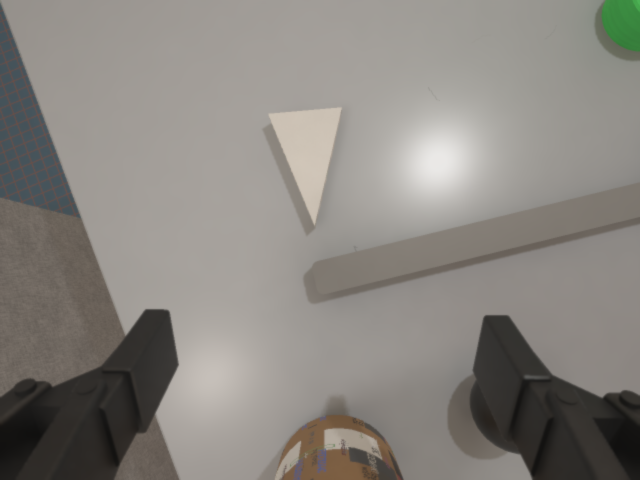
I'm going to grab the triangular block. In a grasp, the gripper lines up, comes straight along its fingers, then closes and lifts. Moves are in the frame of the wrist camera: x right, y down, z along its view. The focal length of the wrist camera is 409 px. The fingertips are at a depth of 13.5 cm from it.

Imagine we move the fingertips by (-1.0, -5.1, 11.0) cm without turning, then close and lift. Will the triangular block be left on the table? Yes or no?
Yes

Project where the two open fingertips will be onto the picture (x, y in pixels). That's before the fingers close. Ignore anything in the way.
(223, 209) and (390, 211)

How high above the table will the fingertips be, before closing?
2.5 cm

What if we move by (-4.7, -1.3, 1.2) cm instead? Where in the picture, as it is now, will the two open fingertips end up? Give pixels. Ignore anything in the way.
(58, 295) and (334, 300)

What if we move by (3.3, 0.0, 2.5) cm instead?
(282, 323) and (539, 327)

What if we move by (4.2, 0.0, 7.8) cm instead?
(309, 302) and (500, 305)

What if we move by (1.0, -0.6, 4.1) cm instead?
(232, 302) and (464, 306)

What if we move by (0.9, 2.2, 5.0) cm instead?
(233, 360) and (455, 365)

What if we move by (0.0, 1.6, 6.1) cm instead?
(220, 340) and (427, 344)

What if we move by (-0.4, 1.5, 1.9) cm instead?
(182, 365) and (446, 370)

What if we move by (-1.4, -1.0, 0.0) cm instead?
(133, 308) and (434, 313)
